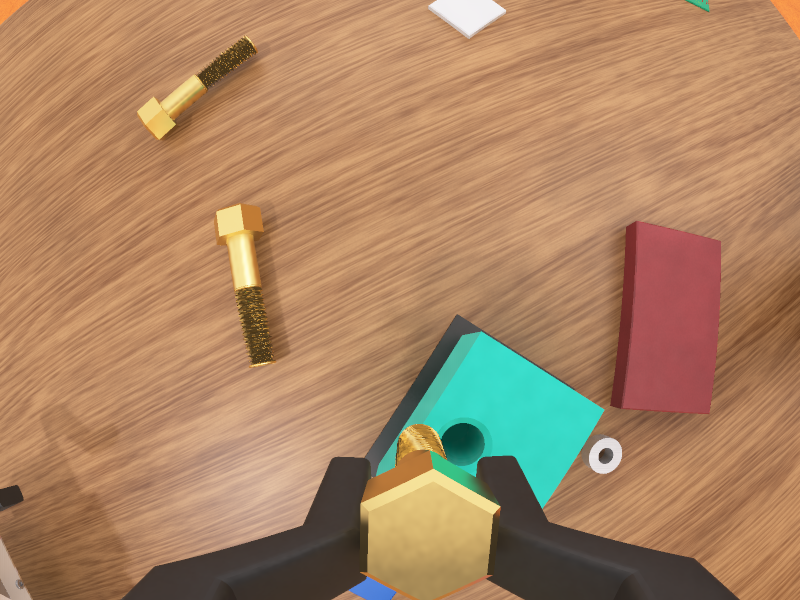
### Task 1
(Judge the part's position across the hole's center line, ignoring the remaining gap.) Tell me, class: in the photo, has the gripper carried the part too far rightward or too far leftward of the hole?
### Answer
It has carried it too far leftward.
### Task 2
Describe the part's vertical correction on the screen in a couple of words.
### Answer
Move it down
